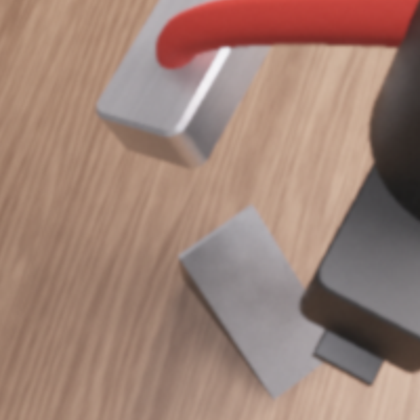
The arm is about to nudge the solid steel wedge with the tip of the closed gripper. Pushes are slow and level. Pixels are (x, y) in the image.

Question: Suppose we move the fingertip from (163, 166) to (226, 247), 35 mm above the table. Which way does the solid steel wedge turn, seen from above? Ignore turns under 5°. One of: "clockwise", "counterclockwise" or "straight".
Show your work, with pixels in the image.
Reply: In the image, it goes mostly down.
The center of mass is at (248, 289). Projected to the push's height, it's at (249, 280).
The push's line passes through the center of mass.
Pushing down, through the center of mass, slides it with almost no turn.
Answer: straight
